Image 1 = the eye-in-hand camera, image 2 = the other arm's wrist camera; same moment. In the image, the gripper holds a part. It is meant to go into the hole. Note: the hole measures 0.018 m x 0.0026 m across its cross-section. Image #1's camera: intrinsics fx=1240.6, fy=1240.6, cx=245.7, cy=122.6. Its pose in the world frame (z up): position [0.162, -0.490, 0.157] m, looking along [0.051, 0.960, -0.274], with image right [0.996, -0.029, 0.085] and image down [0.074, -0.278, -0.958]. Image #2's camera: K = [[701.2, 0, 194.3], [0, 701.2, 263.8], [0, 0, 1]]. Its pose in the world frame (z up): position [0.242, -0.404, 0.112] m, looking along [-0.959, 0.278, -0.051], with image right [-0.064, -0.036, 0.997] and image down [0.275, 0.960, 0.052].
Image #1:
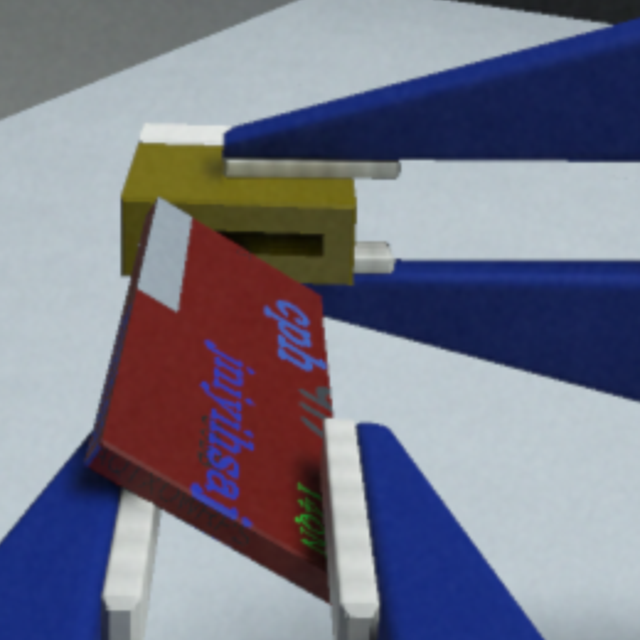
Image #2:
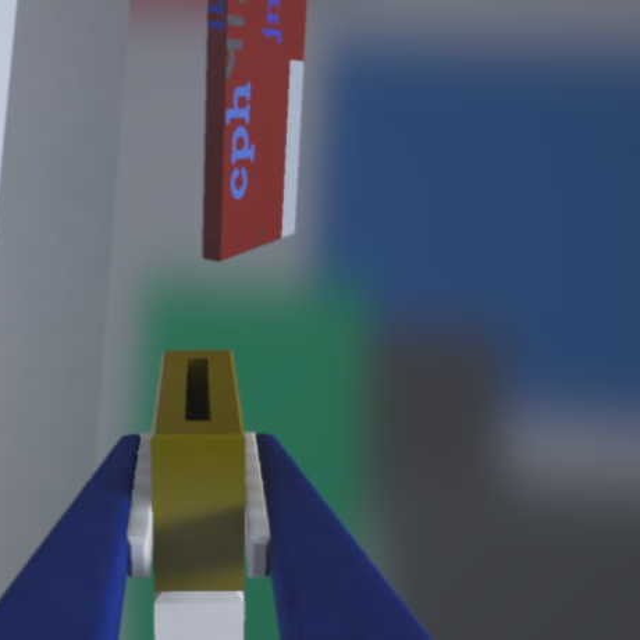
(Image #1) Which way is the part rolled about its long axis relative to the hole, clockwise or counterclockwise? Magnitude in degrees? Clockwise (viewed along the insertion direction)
Clockwise, 32 degrees
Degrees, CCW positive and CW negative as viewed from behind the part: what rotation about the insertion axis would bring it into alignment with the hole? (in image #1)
32°
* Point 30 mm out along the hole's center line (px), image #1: [224, 392]
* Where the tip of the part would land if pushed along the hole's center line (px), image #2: [250, 386]
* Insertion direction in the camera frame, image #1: [0.03, -0.32, 0.95]
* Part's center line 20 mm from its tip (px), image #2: [259, 53]
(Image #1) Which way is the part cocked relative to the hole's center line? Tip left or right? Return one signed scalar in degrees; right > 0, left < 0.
-1
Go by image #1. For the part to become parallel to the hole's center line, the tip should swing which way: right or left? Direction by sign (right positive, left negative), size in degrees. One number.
1
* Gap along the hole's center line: 16.3 mm
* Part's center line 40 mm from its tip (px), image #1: [219, 519]
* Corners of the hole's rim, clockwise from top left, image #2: [186, 358], [207, 357], [210, 420], [184, 420]
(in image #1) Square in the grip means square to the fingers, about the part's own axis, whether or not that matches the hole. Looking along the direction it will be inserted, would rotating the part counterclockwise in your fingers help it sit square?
Yes
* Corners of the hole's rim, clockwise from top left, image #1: [151, 228], [324, 234], [323, 257], [151, 251]
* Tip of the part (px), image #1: [234, 255]
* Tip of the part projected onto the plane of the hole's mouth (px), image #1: [240, 189]
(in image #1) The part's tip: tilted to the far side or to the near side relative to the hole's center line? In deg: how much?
Far side, 2 degrees
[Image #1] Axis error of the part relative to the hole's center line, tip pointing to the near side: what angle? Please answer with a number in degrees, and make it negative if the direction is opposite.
-2
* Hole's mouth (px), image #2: [197, 385]
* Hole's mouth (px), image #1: [237, 242]
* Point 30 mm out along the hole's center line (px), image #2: [195, 116]
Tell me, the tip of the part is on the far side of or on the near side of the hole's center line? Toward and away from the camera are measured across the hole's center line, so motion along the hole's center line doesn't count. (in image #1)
Near side
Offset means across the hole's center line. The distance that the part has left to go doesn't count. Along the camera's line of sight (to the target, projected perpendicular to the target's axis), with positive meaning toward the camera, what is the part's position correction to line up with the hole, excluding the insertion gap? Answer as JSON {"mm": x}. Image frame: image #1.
{"mm": -6.0}
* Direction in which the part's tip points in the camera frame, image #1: [0.01, -0.29, 0.96]
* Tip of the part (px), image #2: [252, 245]
